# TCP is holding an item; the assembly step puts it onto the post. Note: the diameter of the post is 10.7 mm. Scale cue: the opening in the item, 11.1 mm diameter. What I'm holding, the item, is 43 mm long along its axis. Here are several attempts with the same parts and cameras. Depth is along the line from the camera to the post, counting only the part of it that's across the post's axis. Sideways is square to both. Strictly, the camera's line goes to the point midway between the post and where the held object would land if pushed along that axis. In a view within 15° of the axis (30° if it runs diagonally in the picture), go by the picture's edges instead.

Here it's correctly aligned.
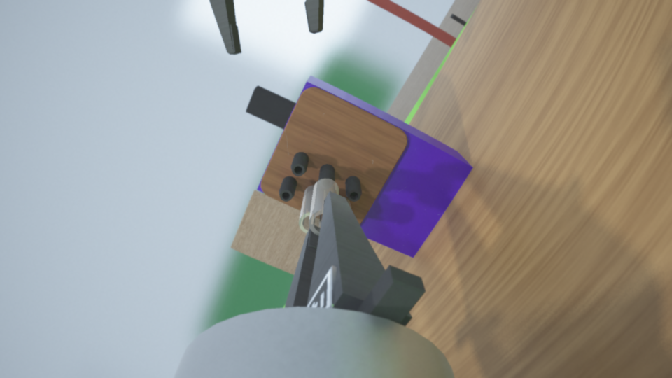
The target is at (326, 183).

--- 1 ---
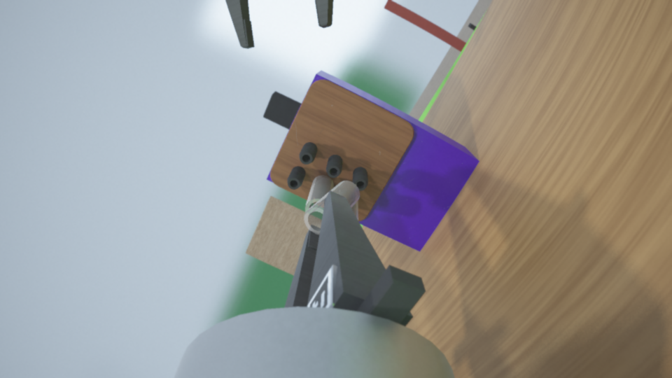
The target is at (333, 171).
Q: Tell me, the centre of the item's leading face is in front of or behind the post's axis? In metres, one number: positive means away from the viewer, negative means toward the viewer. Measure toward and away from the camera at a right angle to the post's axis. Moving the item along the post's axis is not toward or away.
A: 0.0050
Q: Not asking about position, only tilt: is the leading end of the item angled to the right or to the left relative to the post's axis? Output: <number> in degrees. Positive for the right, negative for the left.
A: 20

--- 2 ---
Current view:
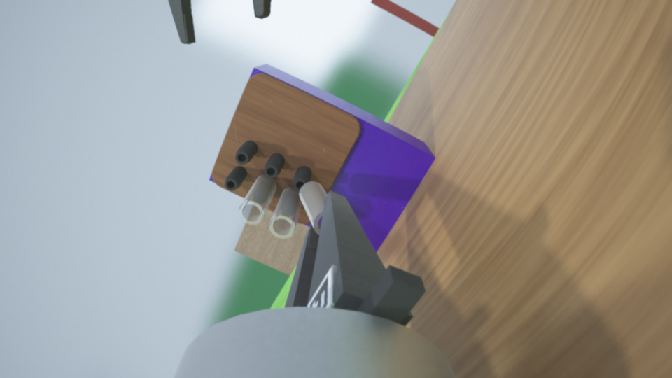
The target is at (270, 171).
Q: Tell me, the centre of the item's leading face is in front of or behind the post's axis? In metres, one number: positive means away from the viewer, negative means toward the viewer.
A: 0.0028
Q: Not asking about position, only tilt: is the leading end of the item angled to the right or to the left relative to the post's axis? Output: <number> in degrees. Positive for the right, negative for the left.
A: -15

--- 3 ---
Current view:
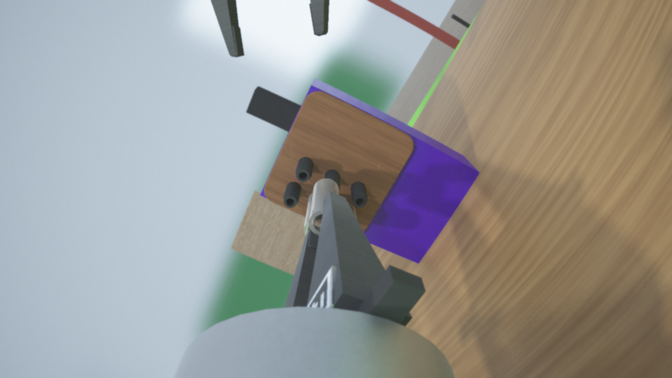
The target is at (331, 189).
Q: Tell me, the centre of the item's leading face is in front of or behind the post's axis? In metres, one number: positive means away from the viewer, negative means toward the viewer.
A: -0.0015
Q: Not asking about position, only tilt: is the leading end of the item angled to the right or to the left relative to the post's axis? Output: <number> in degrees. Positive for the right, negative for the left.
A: 0

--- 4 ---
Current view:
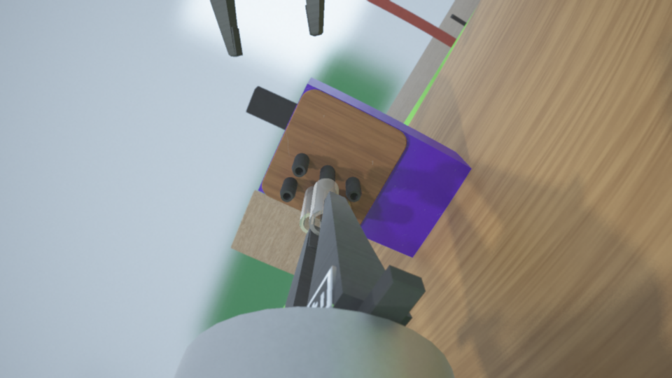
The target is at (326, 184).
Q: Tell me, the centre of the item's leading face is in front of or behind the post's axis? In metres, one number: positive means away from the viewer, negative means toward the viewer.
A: -0.0018
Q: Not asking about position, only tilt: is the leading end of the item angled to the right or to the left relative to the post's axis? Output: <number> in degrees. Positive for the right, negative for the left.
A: 0
